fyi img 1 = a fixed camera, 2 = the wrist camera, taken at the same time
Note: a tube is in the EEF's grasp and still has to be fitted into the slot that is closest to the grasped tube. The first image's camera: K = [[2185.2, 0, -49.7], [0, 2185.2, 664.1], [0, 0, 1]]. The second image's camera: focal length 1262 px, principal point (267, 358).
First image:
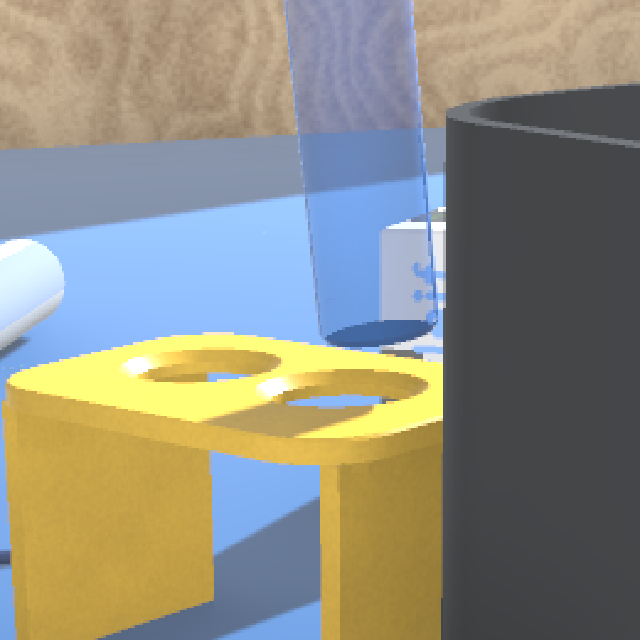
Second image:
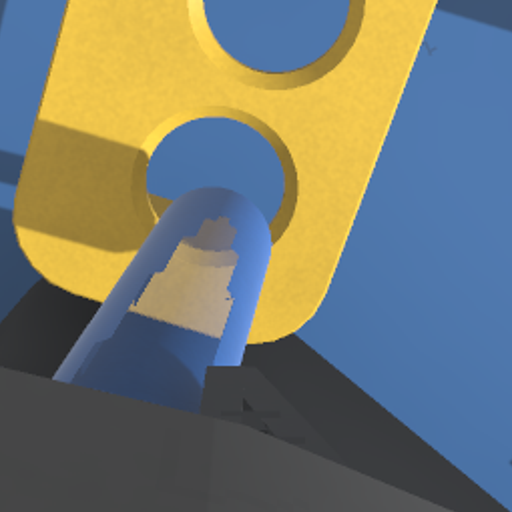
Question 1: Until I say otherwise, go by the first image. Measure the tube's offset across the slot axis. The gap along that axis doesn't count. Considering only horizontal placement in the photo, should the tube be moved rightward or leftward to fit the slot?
It should be moved leftward.

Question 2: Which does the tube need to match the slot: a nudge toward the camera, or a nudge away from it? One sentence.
It needs a nudge away from the camera.

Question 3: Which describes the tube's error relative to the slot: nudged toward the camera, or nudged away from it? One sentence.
It's nudged toward the camera.

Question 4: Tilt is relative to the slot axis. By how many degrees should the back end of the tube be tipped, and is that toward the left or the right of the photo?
5°, toward the right.

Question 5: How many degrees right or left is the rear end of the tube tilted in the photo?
5° left.

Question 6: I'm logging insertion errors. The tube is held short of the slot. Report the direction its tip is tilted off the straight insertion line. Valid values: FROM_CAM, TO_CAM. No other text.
FROM_CAM
